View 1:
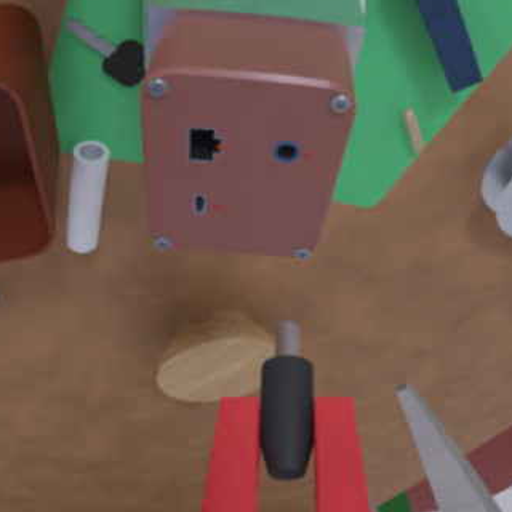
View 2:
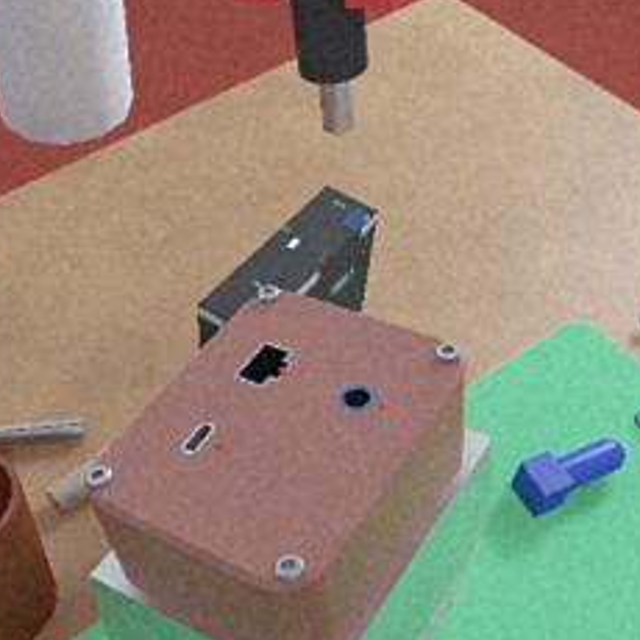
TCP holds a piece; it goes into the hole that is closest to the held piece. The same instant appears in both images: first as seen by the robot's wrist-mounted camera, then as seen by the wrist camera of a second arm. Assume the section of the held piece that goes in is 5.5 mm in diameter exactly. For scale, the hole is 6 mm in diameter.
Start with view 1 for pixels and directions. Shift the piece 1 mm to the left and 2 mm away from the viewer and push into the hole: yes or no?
Yes. It's already straight, so go ahead.

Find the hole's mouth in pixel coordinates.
[286, 152]

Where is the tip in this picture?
[287, 325]

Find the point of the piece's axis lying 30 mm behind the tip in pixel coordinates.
[286, 450]

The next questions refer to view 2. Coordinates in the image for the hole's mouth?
[356, 398]

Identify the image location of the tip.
[339, 129]

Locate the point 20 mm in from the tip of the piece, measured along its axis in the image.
[328, 10]

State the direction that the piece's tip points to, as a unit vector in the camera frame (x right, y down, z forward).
[0.14, 0.64, 0.76]

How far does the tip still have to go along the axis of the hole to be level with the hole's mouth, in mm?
63 mm

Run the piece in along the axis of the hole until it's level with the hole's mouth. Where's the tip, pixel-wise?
[363, 391]

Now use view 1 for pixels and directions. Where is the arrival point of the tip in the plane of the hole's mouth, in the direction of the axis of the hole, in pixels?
[289, 145]

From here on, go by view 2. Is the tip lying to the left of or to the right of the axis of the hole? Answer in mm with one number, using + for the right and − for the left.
+2

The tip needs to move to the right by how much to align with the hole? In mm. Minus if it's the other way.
-2
